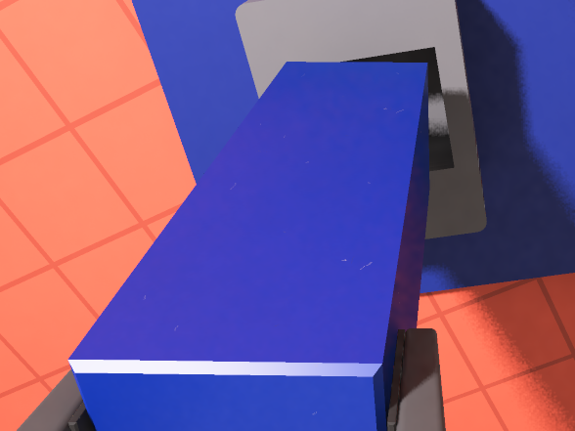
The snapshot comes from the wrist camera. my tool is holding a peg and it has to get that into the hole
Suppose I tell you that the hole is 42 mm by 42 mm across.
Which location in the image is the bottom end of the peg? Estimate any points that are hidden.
x=362, y=126
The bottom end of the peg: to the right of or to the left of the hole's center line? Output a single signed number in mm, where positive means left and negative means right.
5.8
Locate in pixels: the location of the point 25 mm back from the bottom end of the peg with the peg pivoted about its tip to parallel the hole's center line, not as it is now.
x=352, y=155
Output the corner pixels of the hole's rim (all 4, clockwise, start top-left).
x=306, y=67, x=434, y=46, x=454, y=167, x=336, y=185
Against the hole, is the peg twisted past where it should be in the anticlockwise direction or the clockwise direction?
clockwise
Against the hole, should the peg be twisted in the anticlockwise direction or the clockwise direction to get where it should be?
anticlockwise
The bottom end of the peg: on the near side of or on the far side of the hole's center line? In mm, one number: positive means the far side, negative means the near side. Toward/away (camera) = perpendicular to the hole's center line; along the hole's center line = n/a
-1.5
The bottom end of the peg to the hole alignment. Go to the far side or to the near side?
far side
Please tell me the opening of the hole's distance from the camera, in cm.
23.5 cm
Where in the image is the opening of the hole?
x=383, y=119
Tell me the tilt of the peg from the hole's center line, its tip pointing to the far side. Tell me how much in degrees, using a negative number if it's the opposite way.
-4
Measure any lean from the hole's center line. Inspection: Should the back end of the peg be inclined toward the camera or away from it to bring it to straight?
The back end should be inclined 4° toward the camera.
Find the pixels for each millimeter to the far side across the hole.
2.8
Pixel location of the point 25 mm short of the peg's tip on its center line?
x=350, y=161
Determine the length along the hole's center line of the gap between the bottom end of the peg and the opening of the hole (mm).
17.5
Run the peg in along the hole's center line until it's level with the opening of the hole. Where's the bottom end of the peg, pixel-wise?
x=367, y=109
